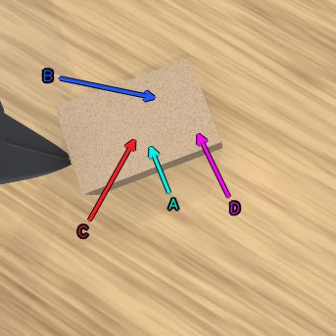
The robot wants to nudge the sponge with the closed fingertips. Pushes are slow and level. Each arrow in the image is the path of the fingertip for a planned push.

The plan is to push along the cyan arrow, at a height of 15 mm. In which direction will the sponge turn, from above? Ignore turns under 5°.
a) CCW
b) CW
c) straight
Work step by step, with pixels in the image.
The push goes from (168, 192) to (151, 148).
In the image, it goes mostly up.
The center of mass is at (142, 128).
The push's line passes through the center of mass.
Pushing up, through the center of mass, slides it with almost no turn.
Answer: c
